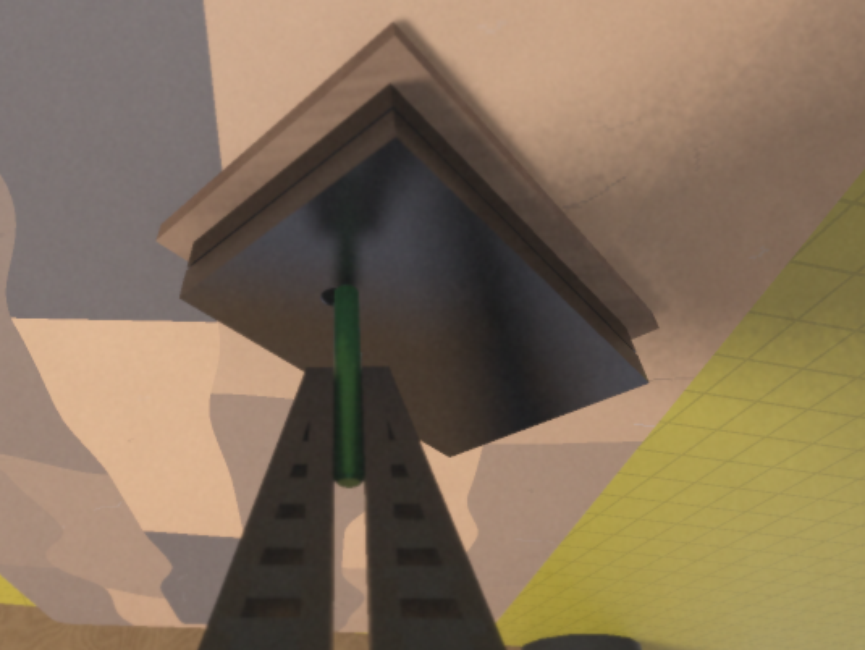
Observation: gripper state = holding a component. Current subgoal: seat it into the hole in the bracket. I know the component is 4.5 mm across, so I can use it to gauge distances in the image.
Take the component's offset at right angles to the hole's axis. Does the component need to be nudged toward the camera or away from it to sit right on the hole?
Away from it
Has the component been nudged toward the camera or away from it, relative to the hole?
Toward it
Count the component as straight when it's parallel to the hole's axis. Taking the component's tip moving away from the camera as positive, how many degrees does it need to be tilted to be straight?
1.5°
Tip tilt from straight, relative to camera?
1.5° toward the camera.
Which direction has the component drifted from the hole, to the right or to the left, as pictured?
It has drifted to the right.
